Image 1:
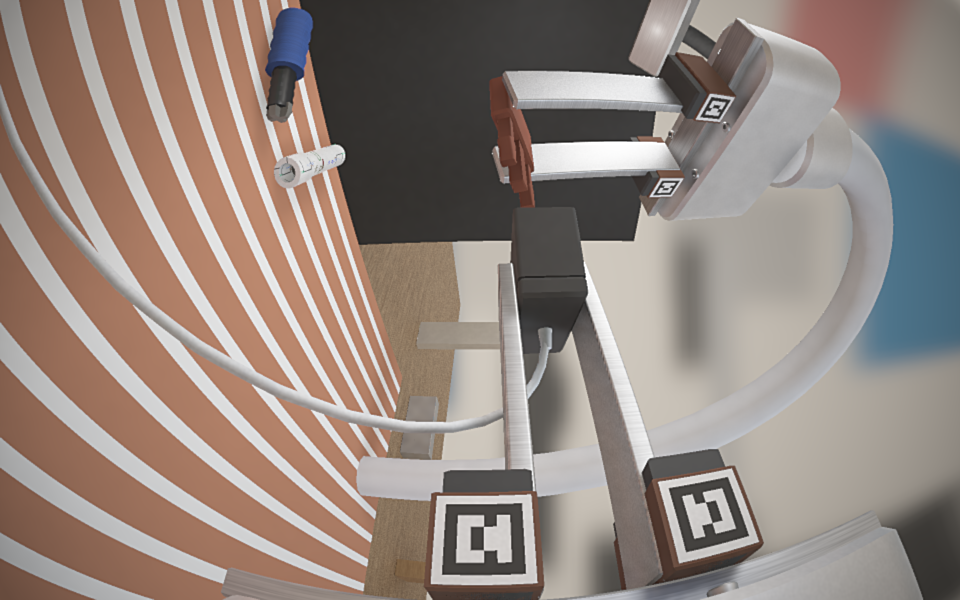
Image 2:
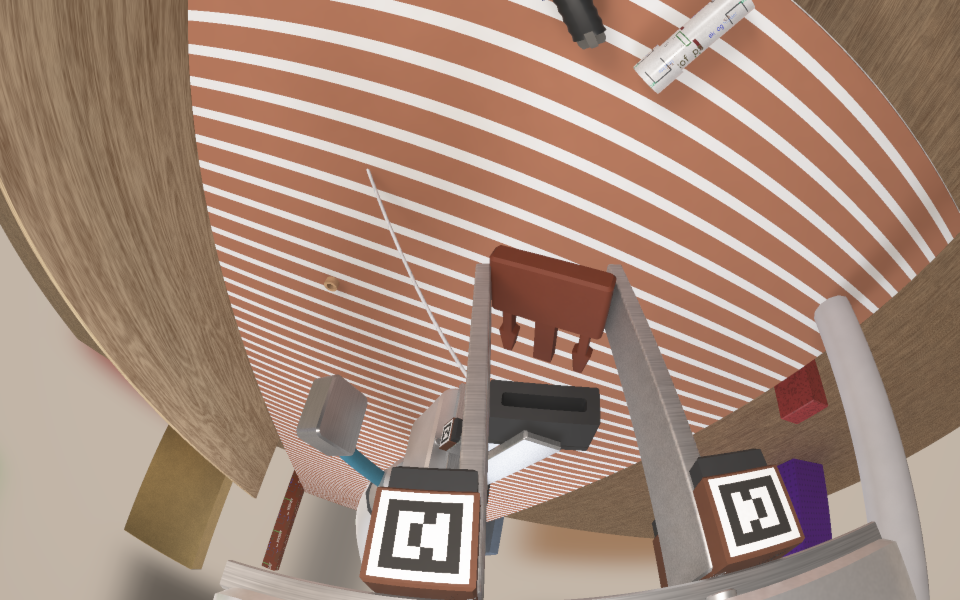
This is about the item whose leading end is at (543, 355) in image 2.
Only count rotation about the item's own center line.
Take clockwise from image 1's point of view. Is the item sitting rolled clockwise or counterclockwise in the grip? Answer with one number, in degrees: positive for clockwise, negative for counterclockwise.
-24
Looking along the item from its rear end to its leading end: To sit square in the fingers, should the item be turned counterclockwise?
yes
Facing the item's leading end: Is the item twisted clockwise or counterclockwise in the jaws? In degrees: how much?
counterclockwise, 24 degrees
